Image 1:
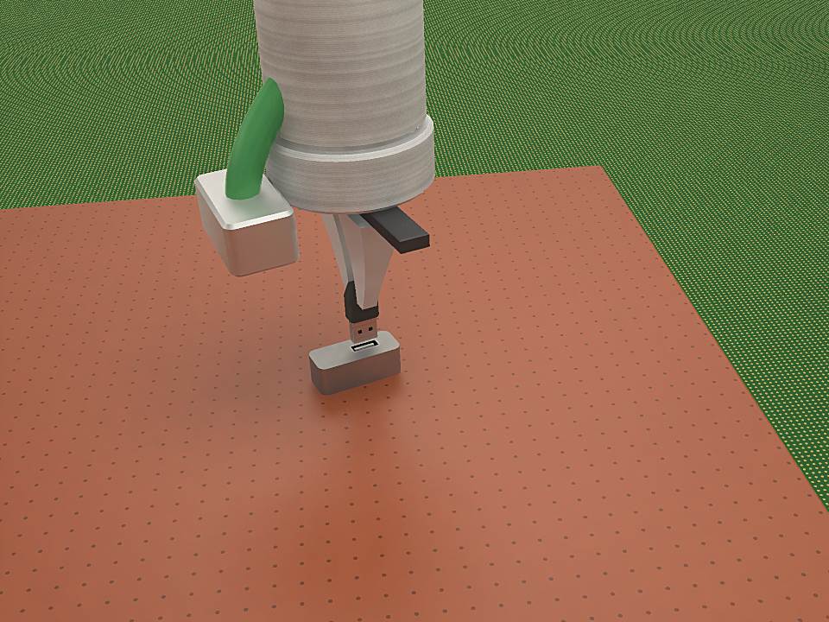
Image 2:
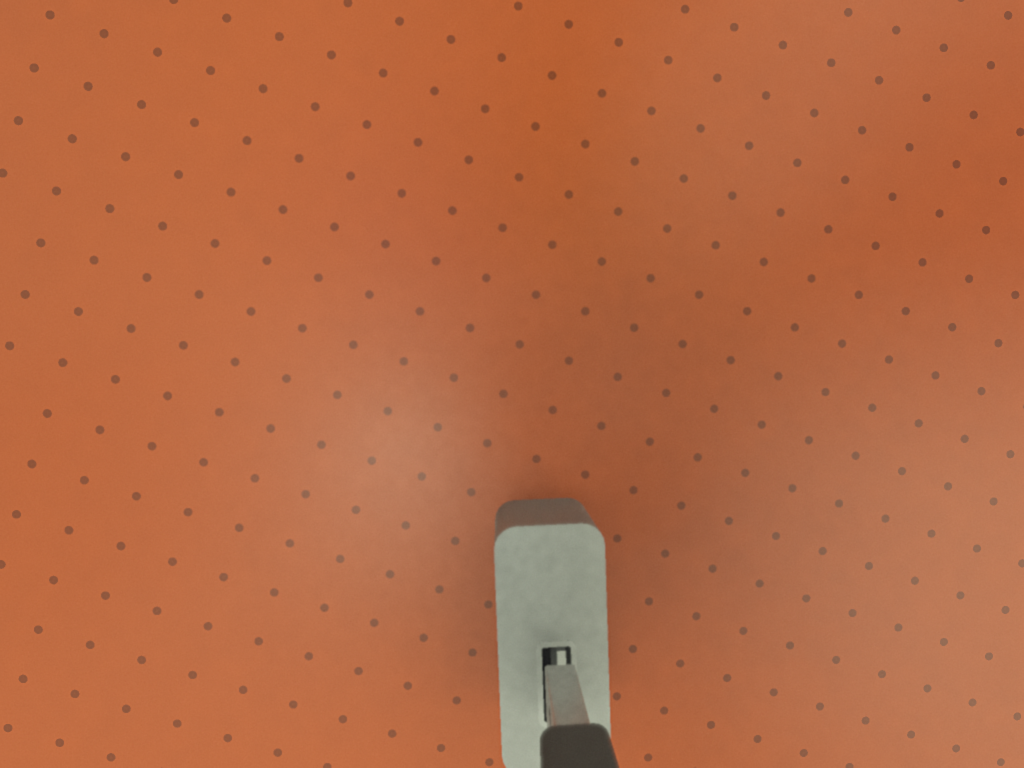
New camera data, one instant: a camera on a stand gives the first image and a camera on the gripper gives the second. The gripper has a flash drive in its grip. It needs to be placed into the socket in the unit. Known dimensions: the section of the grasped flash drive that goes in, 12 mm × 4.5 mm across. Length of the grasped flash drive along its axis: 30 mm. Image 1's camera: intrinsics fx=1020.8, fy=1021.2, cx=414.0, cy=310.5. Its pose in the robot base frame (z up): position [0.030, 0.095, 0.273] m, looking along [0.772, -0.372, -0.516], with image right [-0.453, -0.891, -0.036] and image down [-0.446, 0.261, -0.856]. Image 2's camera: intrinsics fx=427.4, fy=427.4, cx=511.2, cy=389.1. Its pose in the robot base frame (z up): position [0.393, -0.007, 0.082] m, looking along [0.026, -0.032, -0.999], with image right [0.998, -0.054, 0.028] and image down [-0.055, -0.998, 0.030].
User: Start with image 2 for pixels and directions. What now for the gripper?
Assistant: It's lined up and straight, so guide it straight in.
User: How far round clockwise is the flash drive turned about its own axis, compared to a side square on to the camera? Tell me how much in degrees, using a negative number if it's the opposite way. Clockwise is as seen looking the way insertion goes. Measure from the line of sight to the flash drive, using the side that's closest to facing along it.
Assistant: 9
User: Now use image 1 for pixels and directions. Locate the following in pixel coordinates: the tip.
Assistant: (364, 338)
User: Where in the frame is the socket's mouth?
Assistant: (364, 345)
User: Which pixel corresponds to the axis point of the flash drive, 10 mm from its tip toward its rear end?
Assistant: (362, 320)
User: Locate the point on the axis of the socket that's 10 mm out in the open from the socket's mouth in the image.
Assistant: (363, 327)
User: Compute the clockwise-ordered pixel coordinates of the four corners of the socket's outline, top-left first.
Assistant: (350, 346), (374, 339), (378, 344), (354, 351)
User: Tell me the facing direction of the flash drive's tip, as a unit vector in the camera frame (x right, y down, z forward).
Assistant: [0.04, 0.86, 0.52]
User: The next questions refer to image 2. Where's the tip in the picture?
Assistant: (561, 703)
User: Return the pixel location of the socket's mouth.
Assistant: (557, 684)
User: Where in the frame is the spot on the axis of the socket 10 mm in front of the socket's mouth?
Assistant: (567, 736)
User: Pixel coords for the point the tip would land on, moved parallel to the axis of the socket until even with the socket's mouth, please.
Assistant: (557, 683)
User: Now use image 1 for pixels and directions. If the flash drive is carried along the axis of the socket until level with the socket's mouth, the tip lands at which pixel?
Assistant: (364, 345)
